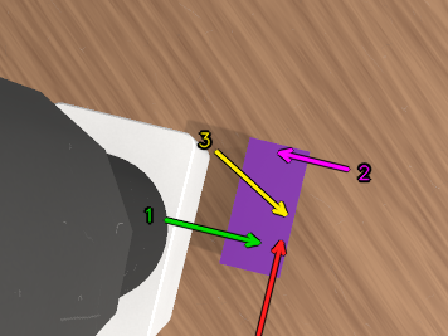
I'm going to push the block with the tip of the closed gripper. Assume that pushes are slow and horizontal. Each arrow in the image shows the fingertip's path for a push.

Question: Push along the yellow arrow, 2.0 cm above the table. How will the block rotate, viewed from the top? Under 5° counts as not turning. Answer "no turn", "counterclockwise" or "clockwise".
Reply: clockwise
